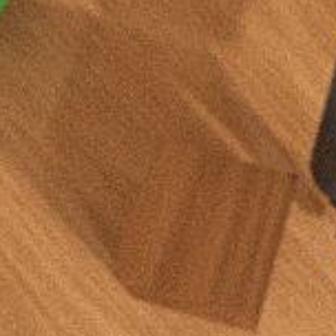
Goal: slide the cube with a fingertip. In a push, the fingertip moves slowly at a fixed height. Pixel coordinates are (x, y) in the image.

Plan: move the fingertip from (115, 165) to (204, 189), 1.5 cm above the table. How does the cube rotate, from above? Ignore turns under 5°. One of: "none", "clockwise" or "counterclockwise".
clockwise
